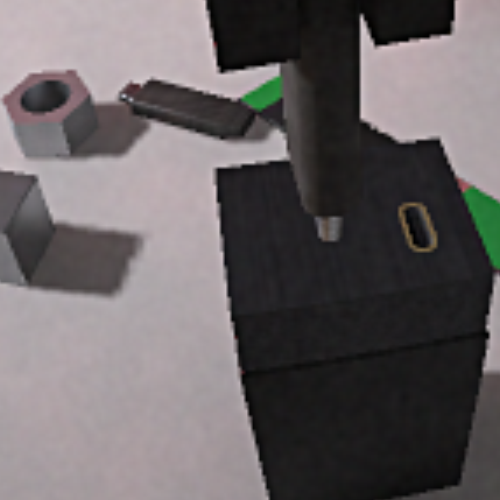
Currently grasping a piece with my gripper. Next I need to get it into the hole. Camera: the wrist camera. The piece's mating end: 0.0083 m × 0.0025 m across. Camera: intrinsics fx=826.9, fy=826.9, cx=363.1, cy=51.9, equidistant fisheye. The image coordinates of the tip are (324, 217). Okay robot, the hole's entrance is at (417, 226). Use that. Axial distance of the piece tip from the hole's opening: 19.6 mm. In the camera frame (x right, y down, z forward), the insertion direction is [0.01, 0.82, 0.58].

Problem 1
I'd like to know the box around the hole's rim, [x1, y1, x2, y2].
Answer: [402, 206, 432, 248]

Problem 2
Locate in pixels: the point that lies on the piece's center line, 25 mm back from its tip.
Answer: (316, 40)

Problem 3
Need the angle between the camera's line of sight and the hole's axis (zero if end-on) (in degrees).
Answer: 43°

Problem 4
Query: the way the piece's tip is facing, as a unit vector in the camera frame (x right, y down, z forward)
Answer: [0.00, 0.82, 0.57]

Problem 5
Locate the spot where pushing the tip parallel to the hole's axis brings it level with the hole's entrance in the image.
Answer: (330, 316)

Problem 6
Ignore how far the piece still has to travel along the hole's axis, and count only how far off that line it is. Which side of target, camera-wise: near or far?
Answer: Near.

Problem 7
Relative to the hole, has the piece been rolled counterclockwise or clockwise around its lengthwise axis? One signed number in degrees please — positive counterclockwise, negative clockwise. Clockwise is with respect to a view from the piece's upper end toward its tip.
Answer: 3

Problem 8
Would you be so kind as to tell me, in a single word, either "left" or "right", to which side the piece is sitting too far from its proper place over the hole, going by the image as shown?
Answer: left

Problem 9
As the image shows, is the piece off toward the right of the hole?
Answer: No

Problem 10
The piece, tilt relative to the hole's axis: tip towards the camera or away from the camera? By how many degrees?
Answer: towards, 1°

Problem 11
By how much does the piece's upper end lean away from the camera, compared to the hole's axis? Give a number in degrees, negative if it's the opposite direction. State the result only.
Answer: 1
